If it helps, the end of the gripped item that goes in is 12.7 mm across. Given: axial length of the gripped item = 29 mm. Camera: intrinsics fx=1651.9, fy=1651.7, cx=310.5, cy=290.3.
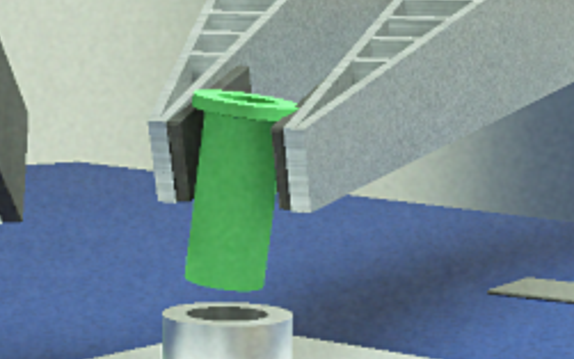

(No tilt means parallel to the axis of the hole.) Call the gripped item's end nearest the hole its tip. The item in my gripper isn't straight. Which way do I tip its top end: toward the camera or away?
Away from the camera.
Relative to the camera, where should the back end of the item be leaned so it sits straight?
Away from the camera
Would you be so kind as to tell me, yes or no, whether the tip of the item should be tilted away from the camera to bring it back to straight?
No
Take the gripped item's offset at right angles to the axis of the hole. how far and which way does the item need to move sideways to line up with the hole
0.6 mm right
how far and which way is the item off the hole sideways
0.6 mm left
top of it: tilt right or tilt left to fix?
left
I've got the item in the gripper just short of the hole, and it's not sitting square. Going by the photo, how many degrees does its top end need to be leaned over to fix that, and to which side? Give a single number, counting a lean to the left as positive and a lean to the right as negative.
6°
